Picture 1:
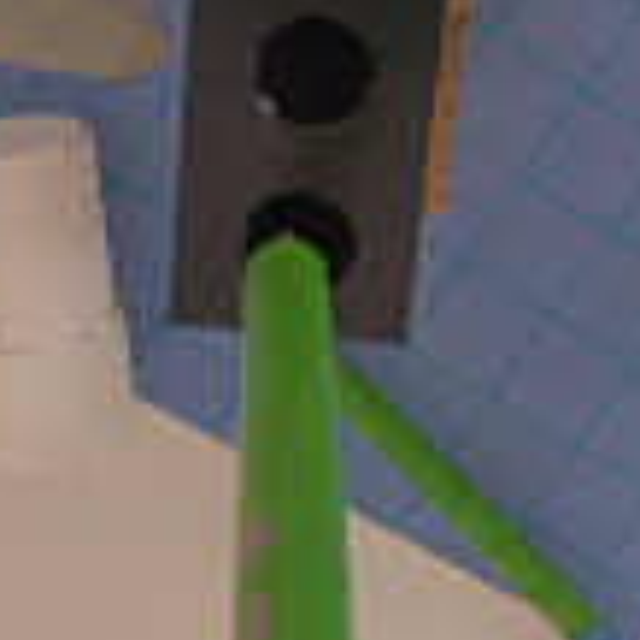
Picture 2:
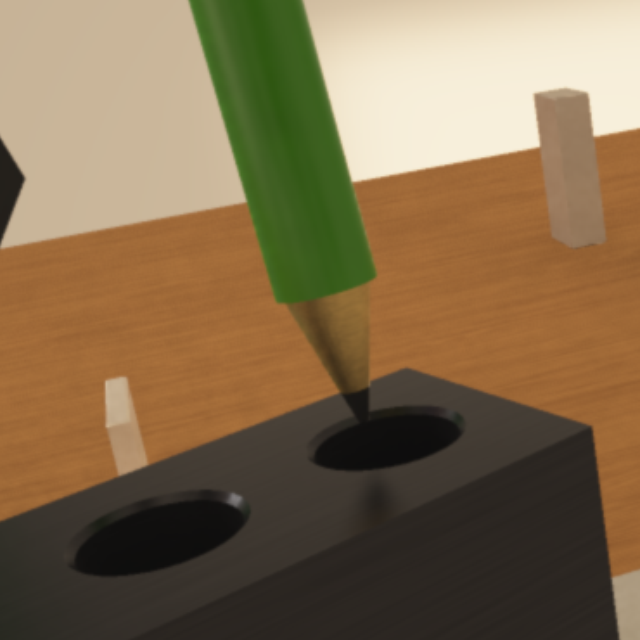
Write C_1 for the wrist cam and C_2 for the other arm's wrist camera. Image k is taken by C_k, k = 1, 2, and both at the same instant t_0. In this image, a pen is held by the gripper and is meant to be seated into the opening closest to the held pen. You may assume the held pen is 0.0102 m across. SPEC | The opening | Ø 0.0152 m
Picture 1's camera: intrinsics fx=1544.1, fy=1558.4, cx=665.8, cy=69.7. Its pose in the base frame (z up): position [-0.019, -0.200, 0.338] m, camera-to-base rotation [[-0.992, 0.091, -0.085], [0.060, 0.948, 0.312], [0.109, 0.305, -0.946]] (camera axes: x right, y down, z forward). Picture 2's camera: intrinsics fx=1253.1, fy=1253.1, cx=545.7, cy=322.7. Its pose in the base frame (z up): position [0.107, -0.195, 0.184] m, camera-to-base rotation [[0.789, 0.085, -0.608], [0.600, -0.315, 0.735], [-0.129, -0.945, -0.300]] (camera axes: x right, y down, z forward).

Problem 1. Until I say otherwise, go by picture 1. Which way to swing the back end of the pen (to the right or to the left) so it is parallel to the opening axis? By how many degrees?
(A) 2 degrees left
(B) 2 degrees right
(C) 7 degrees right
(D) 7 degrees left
D

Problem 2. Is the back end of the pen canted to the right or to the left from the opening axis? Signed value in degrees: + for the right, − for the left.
+7

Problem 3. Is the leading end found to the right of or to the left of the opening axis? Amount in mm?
Left, 2.2 mm

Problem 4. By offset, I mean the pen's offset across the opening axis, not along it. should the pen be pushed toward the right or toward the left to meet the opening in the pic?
toward the right

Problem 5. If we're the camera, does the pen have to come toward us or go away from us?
away from us

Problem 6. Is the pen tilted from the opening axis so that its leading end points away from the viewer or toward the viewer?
Away

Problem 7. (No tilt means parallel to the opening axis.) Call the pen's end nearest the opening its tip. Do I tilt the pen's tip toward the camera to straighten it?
Yes.
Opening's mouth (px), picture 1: (298,246)
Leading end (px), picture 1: (285,233)
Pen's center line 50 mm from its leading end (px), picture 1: (288,418)
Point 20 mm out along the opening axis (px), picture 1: (280,311)
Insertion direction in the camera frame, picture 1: [-0.11, -0.30, 0.95]
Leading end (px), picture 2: (363,420)
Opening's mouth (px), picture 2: (386,436)
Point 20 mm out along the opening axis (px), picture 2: (352,250)
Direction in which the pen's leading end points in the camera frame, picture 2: [0.23, 0.95, 0.22]
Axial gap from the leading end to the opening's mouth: 3.3 mm
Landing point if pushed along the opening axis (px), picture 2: (369,450)
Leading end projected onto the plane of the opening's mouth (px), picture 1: (288,224)
